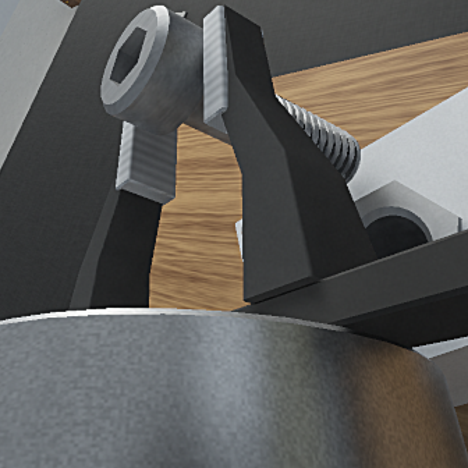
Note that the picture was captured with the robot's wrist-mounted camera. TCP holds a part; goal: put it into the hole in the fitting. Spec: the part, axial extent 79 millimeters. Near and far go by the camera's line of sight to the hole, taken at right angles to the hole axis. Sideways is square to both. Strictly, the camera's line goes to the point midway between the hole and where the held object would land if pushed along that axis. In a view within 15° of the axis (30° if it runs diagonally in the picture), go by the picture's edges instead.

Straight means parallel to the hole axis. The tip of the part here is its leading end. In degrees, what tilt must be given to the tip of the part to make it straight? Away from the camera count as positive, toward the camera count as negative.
+5°
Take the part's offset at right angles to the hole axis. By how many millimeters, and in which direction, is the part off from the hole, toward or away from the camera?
25.8 mm away from the camera
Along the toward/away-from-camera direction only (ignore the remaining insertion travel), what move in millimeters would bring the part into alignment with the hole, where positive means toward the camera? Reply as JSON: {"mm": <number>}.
{"mm": 25.8}
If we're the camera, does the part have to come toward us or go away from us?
toward us
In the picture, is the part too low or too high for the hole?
It's too high in the picture.
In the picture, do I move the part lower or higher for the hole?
Move it lower in the picture.
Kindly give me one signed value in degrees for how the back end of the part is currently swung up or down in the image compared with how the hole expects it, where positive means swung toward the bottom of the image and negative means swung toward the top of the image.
+7°
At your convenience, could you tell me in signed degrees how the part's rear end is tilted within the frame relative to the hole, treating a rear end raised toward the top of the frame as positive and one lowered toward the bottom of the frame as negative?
-7°
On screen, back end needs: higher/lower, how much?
Higher, 7°
